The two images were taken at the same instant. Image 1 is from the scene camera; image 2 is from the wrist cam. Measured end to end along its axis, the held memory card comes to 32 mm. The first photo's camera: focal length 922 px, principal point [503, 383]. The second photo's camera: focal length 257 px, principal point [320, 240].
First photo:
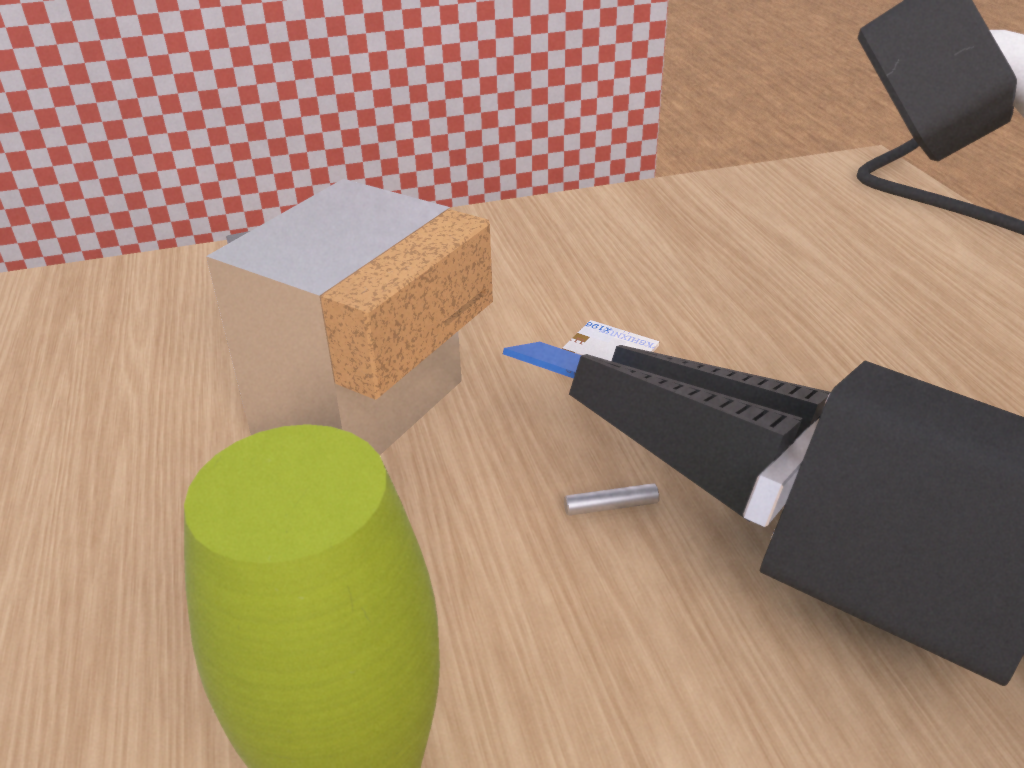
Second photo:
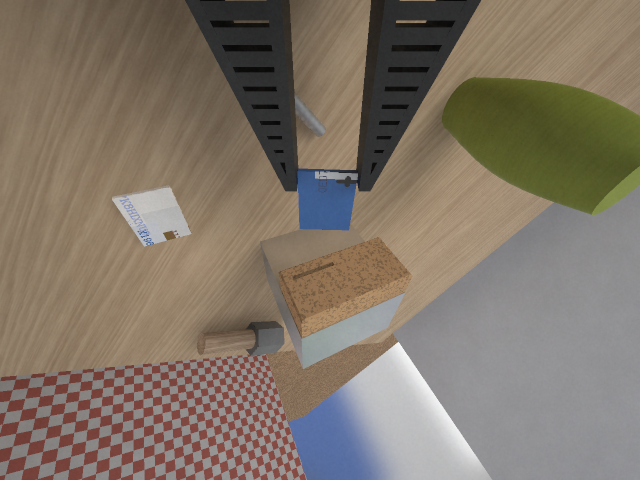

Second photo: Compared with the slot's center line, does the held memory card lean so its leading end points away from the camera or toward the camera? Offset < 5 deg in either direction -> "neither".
neither

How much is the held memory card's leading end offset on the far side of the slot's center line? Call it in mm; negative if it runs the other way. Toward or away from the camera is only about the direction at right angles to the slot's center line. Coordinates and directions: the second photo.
6

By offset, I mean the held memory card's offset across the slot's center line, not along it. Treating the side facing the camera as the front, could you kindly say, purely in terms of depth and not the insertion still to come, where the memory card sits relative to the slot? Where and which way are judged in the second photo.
Behind it

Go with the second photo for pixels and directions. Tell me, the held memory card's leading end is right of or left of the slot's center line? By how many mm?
Right, 4 mm

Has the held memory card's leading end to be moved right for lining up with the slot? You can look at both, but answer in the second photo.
No

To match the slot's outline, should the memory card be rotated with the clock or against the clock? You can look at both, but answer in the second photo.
against

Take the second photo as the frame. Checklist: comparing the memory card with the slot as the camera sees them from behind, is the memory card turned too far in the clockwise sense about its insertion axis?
Yes

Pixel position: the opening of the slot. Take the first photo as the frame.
[465, 307]

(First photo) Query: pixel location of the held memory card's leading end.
[521, 347]

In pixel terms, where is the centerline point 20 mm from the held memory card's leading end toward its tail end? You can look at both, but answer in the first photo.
[575, 365]

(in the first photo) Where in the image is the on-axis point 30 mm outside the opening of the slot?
[541, 332]

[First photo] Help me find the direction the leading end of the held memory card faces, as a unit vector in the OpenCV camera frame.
[-0.84, -0.30, 0.44]

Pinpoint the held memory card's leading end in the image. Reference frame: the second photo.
[324, 228]

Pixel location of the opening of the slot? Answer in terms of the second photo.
[313, 270]

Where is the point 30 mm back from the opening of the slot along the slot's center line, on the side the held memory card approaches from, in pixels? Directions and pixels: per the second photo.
[314, 231]

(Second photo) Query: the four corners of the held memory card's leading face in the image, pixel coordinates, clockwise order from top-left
[299, 226], [348, 227], [349, 230], [299, 229]

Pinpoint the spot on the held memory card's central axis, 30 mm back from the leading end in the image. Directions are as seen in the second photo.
[327, 174]

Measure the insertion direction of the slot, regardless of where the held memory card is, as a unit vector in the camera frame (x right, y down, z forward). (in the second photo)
[-0.03, 0.69, 0.73]

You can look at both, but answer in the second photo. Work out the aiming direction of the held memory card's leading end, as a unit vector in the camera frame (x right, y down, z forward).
[-0.03, 0.69, 0.73]

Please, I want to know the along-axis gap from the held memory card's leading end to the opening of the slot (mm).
26 mm

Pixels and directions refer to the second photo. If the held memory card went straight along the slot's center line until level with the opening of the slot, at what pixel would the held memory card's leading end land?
[322, 262]

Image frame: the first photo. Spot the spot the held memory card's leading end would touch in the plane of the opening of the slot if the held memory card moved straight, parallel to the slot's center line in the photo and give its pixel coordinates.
[454, 325]
